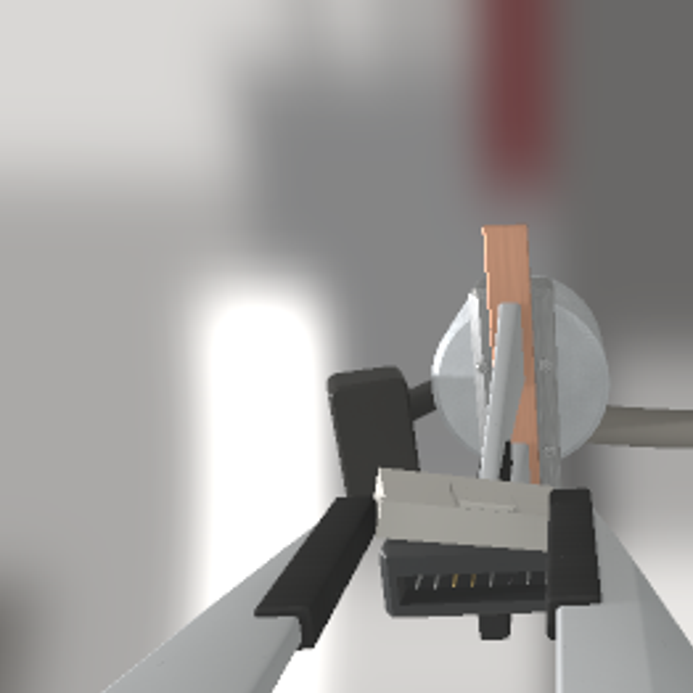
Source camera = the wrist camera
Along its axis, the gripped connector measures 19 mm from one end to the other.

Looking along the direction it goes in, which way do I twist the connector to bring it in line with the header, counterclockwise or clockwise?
Twist it 14° counterclockwise.
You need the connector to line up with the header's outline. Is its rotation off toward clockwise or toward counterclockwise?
It's off toward clockwise.
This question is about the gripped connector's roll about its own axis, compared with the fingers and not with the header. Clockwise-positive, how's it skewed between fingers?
+15°
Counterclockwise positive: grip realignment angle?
+15°
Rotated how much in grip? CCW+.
-15°
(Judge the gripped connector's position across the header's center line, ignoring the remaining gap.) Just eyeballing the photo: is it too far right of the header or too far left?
It's too far left.
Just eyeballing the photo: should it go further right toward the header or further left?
It should go further right.
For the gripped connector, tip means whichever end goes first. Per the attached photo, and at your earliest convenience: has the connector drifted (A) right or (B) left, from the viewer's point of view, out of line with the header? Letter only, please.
B
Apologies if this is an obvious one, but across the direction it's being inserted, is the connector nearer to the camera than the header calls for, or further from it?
nearer
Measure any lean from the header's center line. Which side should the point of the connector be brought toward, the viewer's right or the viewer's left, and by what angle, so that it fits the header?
The viewer's right, 15°
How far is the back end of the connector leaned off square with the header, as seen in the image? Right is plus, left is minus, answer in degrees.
15°
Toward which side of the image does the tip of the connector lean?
Left
